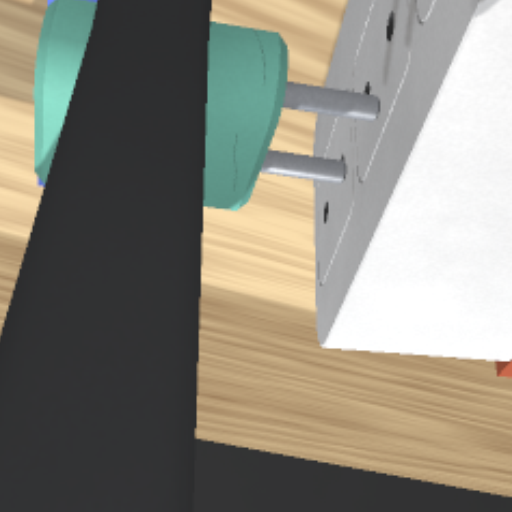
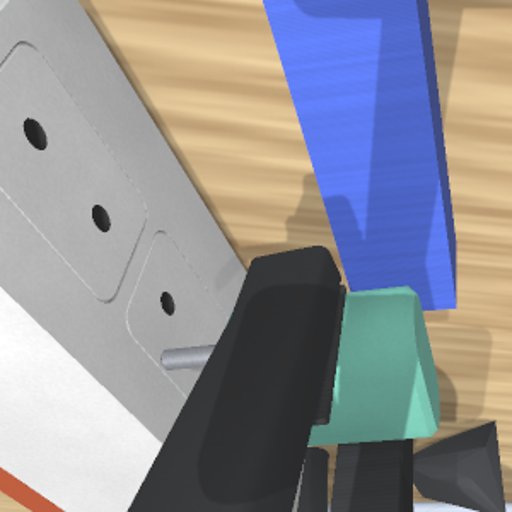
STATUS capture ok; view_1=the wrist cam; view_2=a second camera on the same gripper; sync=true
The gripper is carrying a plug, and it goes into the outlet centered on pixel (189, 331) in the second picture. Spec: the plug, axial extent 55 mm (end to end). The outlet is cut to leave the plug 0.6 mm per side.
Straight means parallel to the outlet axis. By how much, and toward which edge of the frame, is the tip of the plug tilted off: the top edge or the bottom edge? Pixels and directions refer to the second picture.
3° toward the top edge

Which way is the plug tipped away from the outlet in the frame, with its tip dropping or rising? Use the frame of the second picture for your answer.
rising

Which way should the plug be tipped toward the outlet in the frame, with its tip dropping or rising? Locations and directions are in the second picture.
dropping

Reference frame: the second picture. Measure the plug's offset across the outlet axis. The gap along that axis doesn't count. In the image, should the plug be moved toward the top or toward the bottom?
Top

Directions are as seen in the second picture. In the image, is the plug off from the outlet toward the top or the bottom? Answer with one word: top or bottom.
bottom

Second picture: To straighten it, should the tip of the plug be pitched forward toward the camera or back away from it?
The tip should be pitched back away from the camera.

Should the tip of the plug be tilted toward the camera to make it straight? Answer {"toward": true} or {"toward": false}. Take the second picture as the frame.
{"toward": false}

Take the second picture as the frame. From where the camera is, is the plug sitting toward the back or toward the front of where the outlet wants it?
front

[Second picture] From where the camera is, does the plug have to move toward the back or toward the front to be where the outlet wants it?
back

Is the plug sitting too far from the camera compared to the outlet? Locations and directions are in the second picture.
No
